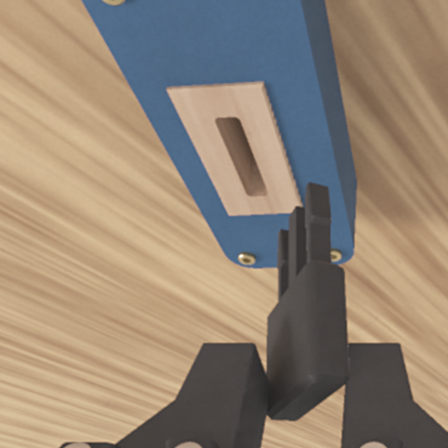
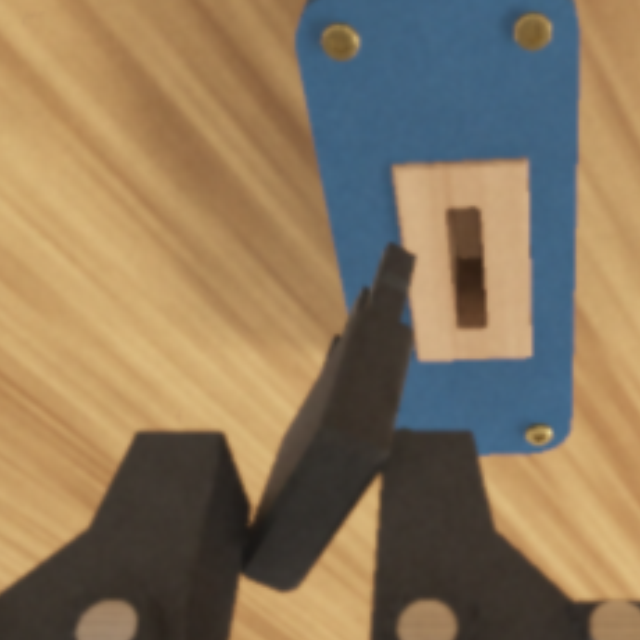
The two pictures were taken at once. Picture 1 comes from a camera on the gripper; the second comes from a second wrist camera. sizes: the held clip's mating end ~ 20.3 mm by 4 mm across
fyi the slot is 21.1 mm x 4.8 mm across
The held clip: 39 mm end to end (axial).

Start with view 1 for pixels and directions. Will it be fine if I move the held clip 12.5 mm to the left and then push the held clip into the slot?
No. Tilt the held clip's rear end 5.7 deg to the left and 3.9 deg toward the viewer, pivoting on its tip. Turn it 32.2 deg anticlockwise, as seen from its rear end. Then make that move, and push it straight in.
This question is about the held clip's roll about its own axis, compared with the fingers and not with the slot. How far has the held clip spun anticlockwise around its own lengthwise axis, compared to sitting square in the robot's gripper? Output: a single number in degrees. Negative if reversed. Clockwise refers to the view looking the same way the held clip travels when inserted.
-29.0
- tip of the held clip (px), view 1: (302, 211)
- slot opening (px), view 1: (243, 160)
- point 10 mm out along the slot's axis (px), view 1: (236, 197)
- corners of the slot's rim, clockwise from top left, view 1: (213, 117), (238, 116), (269, 195), (247, 196)
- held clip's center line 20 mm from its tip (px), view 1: (303, 303)
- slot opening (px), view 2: (467, 271)
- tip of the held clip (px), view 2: (372, 301)
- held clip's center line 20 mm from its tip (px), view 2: (342, 400)
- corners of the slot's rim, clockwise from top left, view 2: (444, 207), (481, 206), (488, 328), (455, 330)
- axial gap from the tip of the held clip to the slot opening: 10.7 mm
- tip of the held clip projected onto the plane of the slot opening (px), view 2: (378, 251)
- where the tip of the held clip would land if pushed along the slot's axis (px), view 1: (306, 171)
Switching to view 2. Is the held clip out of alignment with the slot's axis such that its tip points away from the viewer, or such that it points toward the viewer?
away
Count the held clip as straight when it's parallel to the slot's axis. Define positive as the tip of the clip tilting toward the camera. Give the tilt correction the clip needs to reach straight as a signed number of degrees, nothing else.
5.0
